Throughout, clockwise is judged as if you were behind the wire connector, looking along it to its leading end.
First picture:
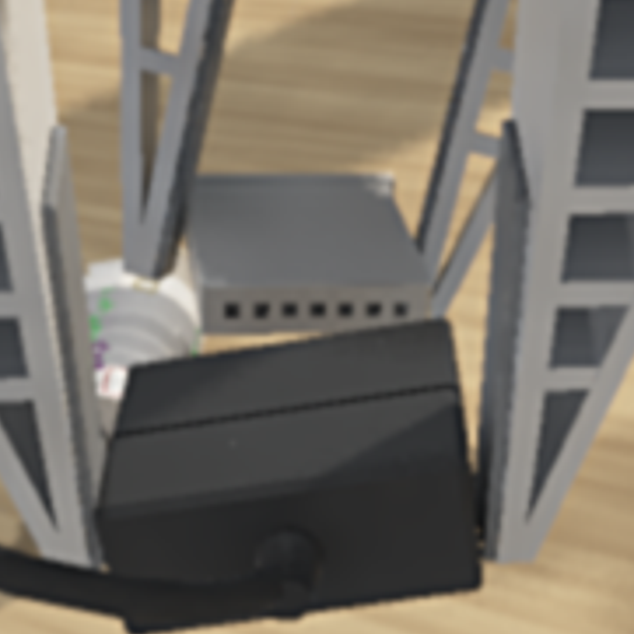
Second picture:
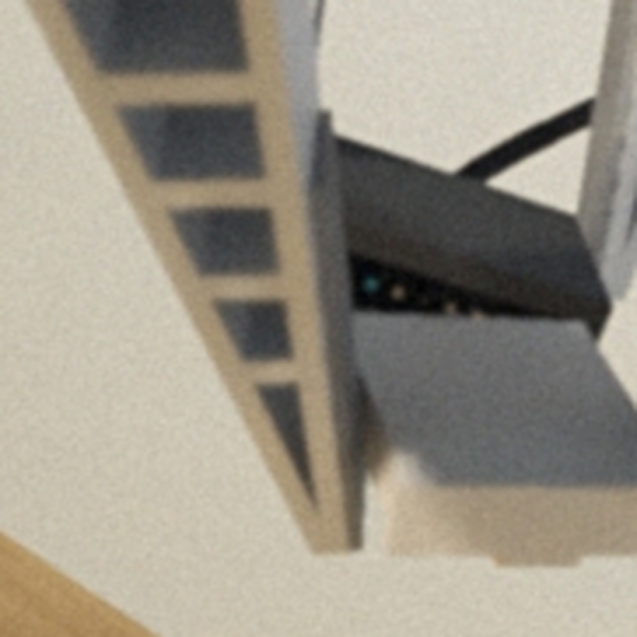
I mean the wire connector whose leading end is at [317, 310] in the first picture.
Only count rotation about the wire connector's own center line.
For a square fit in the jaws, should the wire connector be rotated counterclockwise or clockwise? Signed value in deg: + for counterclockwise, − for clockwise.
10
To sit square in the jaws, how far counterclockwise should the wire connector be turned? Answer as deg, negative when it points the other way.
10
